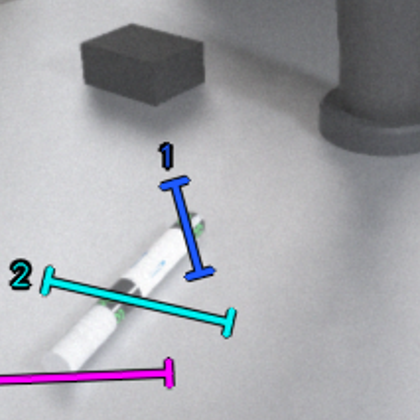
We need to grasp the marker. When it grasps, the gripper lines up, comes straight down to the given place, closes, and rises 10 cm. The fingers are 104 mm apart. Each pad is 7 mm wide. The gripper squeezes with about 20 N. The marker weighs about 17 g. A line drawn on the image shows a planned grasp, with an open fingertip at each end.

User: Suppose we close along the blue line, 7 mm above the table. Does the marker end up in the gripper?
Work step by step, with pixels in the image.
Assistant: Open fingertips: (174, 183) and (199, 273)
Way in: clear.
The fingers overlap it by 9 mm from their tips.
They meet a corner or a slope.
That's too steep for friction to hold.
Answer: No
